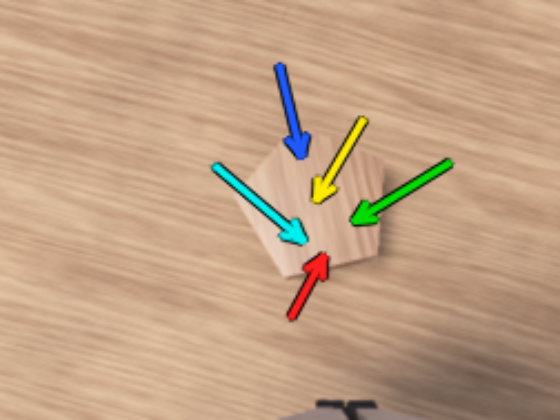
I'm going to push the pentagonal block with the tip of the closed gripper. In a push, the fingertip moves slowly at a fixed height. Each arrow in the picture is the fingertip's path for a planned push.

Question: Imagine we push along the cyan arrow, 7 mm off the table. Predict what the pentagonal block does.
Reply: It slides, and turns counterclockwise by about 50° (seen from above).
